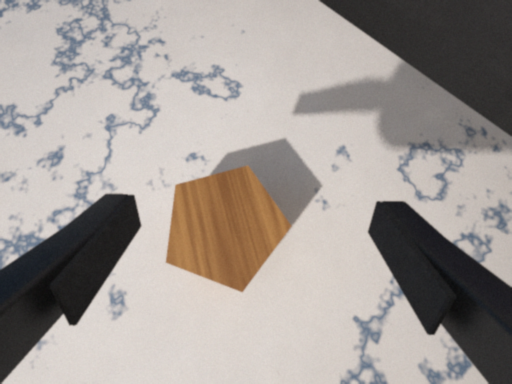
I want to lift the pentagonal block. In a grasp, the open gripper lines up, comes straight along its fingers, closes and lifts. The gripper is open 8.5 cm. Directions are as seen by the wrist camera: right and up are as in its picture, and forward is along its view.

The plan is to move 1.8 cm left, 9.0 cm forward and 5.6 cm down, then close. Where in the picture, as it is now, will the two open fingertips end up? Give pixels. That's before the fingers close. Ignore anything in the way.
(169, 281) and (289, 284)

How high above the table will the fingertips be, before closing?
1.2 cm

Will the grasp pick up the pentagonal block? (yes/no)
no

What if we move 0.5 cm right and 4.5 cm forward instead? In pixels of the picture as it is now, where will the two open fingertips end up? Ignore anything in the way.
(185, 204) and (343, 208)

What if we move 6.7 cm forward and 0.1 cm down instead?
(186, 205) and (323, 208)
